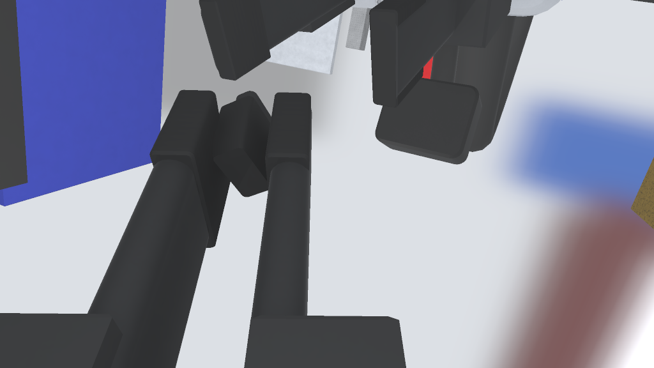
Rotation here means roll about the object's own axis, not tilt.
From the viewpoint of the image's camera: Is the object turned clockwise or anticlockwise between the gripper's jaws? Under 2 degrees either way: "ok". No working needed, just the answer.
anticlockwise

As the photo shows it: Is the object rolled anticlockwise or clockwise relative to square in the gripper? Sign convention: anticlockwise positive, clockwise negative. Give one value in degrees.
26

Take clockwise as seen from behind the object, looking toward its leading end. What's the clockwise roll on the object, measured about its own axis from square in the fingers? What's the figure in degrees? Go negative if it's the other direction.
-26
